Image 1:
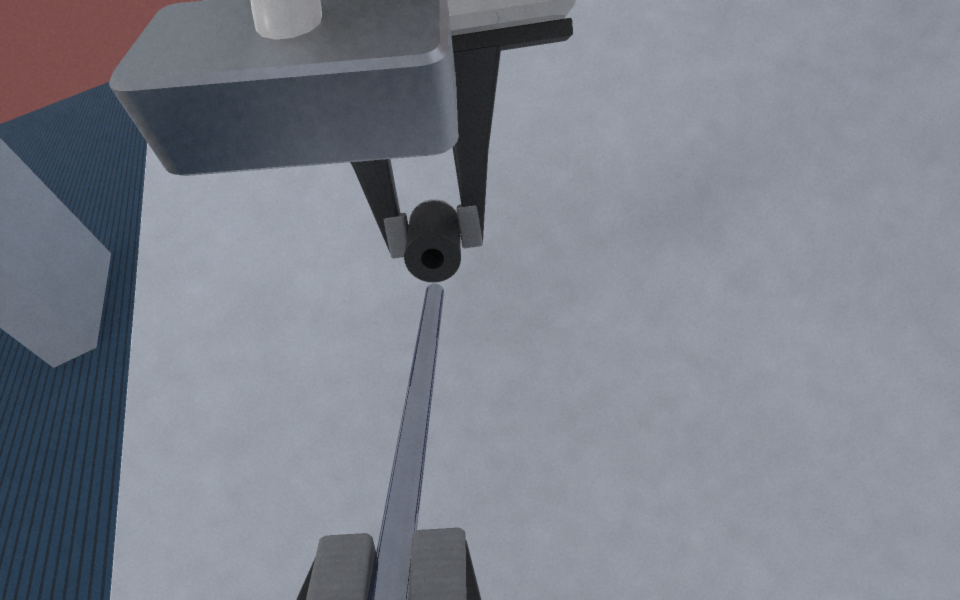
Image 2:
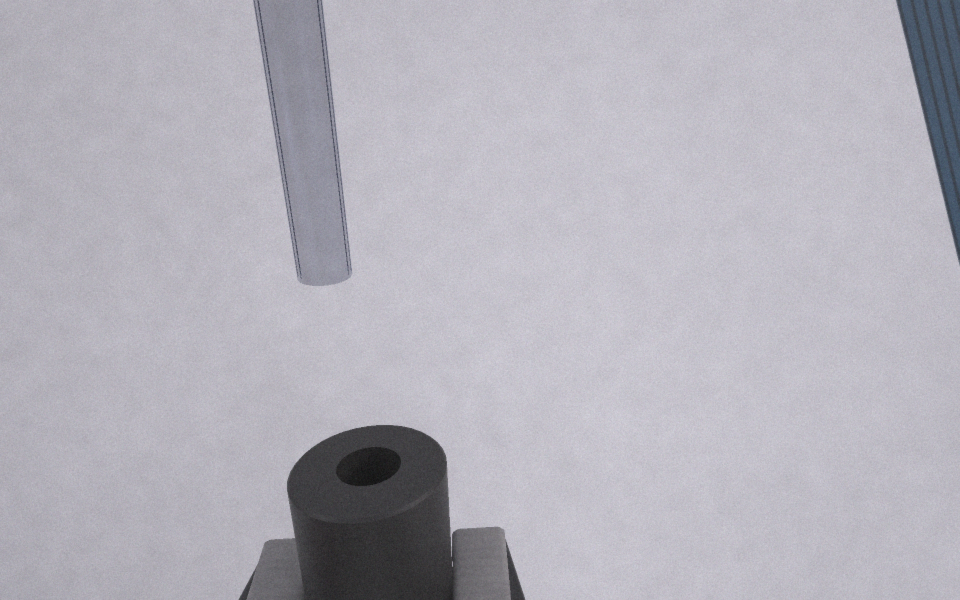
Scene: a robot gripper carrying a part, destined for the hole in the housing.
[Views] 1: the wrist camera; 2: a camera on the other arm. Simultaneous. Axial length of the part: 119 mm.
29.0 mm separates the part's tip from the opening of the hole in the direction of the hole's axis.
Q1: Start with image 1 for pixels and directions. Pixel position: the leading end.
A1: (434, 291)
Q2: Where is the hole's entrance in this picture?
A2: (432, 258)
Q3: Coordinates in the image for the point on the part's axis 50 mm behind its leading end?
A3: (421, 377)
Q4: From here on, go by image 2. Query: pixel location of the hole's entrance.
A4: (368, 465)
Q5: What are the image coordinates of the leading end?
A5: (325, 275)
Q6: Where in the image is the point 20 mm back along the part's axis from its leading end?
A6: (301, 96)
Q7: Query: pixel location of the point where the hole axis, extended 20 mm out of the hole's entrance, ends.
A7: (355, 335)
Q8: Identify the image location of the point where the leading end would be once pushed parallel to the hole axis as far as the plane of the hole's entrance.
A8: (349, 478)
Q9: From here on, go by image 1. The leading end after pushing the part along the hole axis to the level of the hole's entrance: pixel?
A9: (436, 251)
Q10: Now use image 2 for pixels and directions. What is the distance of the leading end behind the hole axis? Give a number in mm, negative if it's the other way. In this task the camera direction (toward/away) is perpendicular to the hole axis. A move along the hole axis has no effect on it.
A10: -2.2
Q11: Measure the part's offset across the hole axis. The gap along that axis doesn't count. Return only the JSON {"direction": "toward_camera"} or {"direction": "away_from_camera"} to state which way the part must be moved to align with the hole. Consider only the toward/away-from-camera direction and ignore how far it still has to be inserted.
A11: {"direction": "away_from_camera"}
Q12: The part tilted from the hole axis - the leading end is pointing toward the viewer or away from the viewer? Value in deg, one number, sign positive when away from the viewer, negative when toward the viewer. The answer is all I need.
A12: 7
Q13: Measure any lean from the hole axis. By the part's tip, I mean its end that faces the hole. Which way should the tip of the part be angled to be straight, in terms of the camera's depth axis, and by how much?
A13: Toward the camera, 7°
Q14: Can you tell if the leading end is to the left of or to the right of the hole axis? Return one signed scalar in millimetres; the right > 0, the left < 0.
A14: -2.8
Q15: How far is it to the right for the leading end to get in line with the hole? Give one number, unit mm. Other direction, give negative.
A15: 2.8
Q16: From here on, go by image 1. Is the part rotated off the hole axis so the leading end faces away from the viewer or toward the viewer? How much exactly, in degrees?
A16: Away, 6 degrees
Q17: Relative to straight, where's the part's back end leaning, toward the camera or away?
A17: It's leaning toward the camera.
